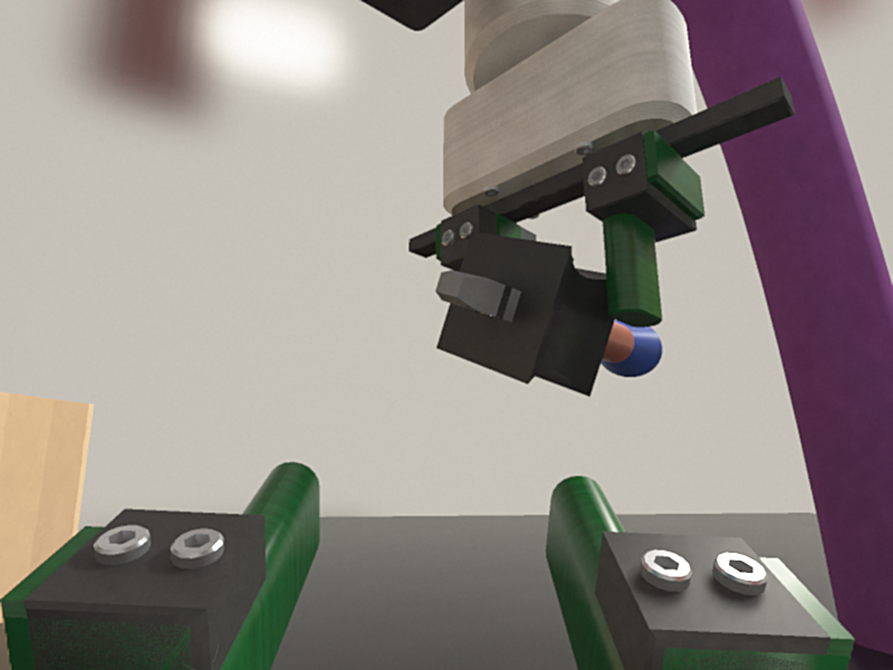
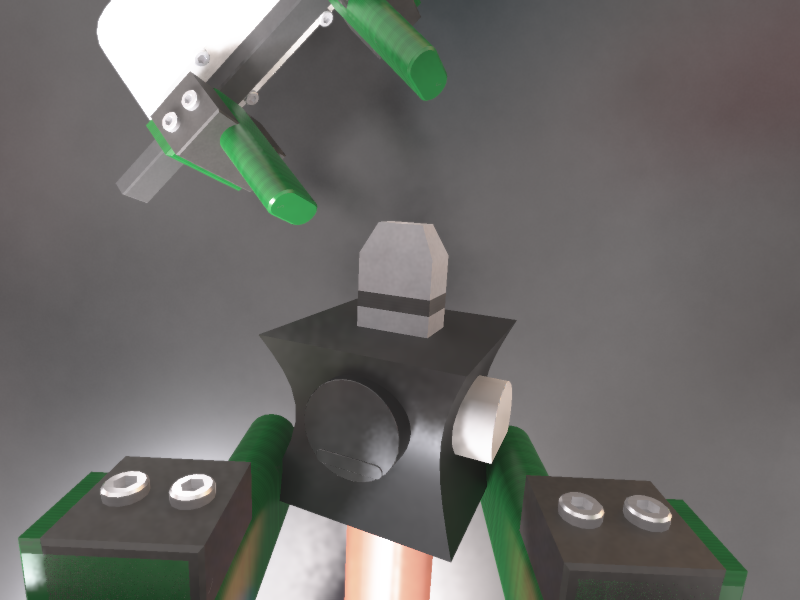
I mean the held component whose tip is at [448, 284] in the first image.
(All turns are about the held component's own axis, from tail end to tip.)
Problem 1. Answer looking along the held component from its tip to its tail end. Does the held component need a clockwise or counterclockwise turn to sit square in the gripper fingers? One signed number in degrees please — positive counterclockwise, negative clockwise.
24

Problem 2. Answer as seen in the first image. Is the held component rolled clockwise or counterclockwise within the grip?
clockwise

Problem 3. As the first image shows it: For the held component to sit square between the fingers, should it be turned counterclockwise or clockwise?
counterclockwise

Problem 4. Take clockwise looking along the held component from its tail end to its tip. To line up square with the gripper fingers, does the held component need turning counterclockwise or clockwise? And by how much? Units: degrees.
clockwise, 24°
